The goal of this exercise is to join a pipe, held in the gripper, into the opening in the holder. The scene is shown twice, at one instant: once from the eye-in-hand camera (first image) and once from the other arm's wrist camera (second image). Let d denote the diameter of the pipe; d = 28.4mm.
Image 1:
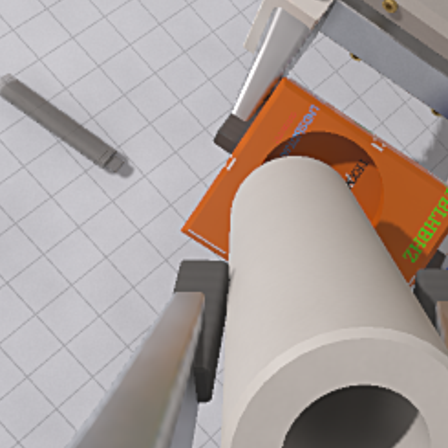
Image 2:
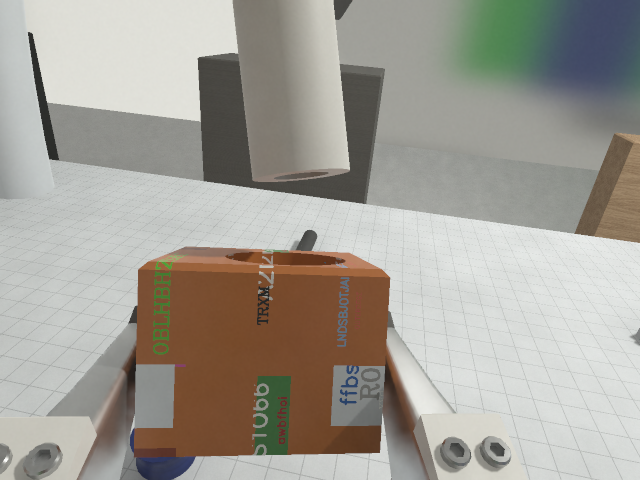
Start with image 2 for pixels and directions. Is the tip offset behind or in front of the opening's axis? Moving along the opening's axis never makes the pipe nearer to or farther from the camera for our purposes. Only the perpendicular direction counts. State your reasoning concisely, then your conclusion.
Tip at (301, 175), opening at (286, 257)
Gap along the axis ≈ 23.8 mm
Pushed straight in, it lands at (297, 256)
Its miss has a component of 1.4 px away from the viewer
Scale that way ≈ 0.35 px/mm
Offset = 1.4 / 0.35 = 4.0 mm
Answer: behind

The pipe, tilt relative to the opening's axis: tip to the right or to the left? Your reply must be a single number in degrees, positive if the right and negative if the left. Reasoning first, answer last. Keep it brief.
Tip at (301, 175)
30 mm back along its center line: (290, 71)
If it were straight, that would be at (306, 70)
The difference has a component of 15.8 px to the left
At about 3.48 px/mm, that's 15.8 / 3.48 = 4.5 mm
Its back end leans asin(4.5 / 30) = 9° that way, so its tip points to the right
Answer: +9

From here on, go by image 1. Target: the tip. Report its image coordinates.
(294, 217)

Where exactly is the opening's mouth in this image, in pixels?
(318, 196)

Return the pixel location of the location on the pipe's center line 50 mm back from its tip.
(314, 295)

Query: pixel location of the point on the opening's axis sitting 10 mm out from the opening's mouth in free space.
(318, 202)

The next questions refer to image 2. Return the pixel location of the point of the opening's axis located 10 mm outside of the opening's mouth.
(287, 222)

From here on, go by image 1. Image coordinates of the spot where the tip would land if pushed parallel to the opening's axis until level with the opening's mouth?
(298, 201)

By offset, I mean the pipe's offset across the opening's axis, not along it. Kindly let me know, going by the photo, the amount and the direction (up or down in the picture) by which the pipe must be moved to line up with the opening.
Up, 1.2 mm

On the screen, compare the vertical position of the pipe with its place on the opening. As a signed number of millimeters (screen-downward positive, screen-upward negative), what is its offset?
+1.2 mm
